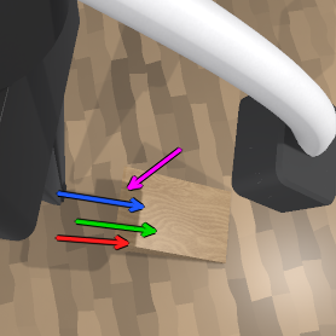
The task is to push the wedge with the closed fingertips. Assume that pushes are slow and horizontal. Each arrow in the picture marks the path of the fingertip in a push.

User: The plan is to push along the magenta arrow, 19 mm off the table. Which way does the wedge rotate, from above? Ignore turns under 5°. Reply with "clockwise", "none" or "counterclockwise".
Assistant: counterclockwise
